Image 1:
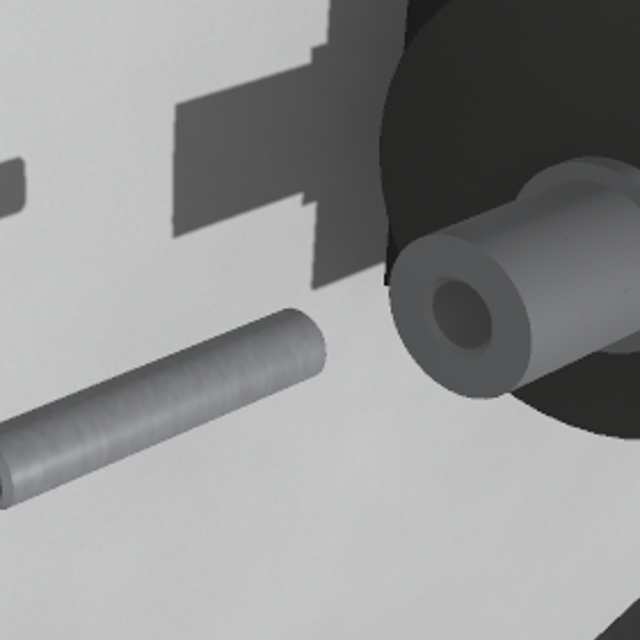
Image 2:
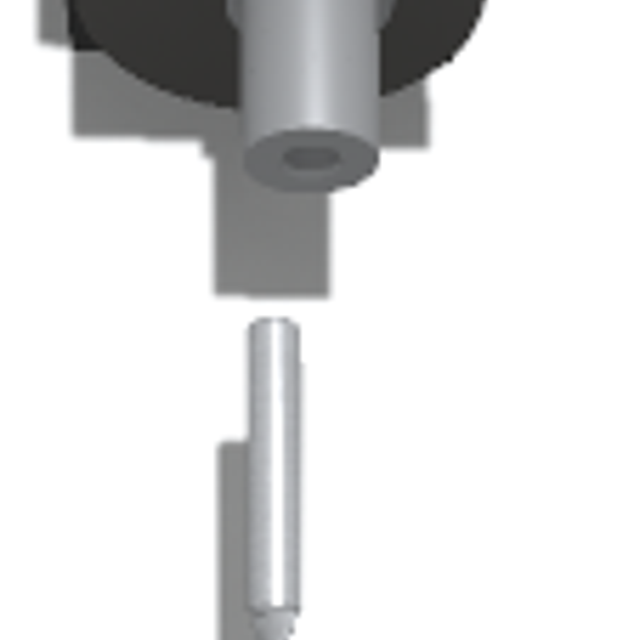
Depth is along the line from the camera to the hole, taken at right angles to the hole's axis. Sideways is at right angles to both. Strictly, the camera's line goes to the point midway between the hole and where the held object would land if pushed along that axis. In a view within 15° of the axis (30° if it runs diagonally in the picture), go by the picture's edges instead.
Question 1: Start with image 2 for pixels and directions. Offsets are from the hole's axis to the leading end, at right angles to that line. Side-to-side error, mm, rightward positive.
-5 mm
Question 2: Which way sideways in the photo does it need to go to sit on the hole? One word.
right
